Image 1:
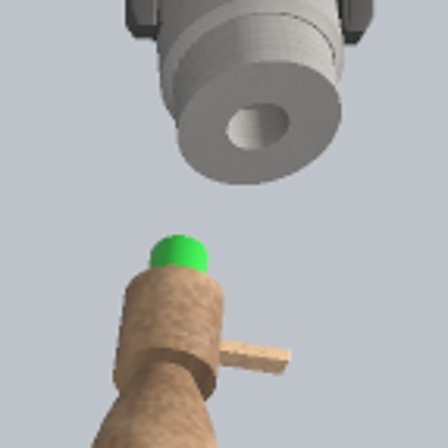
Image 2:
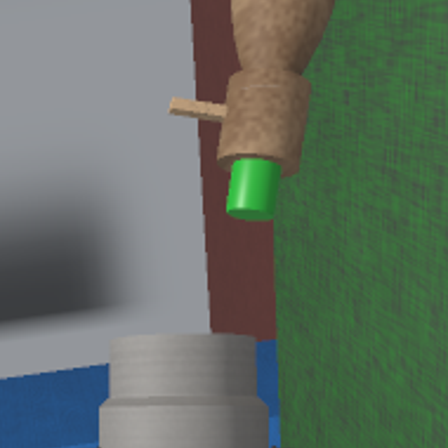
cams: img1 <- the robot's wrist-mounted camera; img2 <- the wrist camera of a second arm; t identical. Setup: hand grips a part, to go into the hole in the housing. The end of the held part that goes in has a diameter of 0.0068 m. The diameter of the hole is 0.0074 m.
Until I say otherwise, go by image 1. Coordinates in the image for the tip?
(179, 254)

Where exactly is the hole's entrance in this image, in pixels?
(258, 126)

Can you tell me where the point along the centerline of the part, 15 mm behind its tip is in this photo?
(167, 355)

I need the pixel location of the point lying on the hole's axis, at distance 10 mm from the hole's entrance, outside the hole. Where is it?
(266, 187)

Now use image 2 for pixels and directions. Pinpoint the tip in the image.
(250, 214)

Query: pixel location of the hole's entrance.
(182, 340)

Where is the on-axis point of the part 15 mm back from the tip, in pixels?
(266, 109)

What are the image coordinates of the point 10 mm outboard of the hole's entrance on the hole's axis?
(181, 266)

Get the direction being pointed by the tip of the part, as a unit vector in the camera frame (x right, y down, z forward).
[-0.15, 0.99, -0.02]

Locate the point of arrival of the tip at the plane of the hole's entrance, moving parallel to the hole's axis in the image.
(251, 341)

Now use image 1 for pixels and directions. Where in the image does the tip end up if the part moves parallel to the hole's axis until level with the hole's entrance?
(169, 144)

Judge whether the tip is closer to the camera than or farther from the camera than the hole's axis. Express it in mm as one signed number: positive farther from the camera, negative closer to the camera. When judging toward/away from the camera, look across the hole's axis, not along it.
0.3

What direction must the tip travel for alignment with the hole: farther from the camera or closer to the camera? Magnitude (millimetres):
0.3 mm closer

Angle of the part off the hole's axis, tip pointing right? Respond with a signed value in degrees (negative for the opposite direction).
9

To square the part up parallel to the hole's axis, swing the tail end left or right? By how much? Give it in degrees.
9° right

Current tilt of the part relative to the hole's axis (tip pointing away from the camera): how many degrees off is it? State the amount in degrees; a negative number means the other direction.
3

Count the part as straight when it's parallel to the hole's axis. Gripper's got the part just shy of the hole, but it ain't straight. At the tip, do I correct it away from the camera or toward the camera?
Toward

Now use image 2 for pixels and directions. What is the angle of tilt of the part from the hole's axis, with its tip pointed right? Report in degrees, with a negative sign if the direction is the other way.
-9

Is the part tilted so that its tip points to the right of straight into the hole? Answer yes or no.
no
